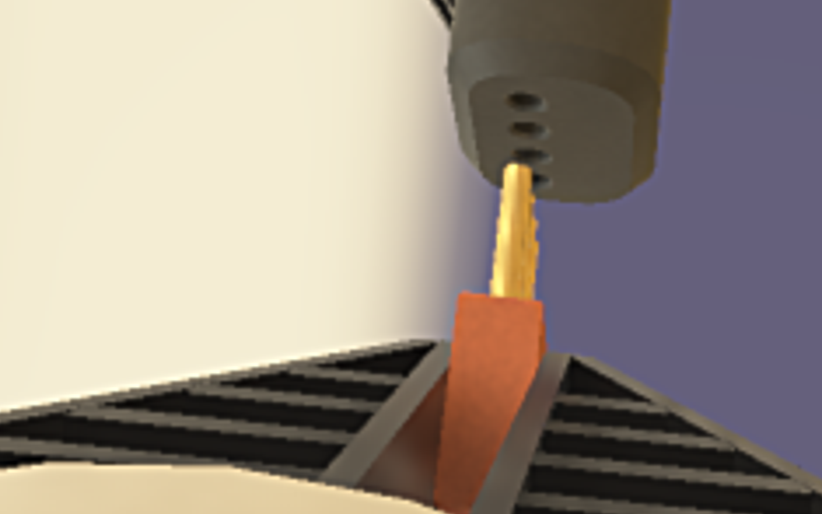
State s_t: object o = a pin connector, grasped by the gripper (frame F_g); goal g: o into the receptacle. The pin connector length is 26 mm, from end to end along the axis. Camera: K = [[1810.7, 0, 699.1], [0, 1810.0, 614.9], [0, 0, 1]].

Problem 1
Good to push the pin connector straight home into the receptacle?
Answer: Yes. It's lined up and straight, so push it straight in.
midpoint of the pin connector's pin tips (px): (522, 208)
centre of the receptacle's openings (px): (530, 144)
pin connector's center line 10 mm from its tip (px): (508, 331)
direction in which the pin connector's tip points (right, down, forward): [0.09, -0.98, 0.15]
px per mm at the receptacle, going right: 12.9
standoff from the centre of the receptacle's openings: 5.3 mm
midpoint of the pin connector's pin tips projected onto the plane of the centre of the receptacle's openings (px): (530, 144)
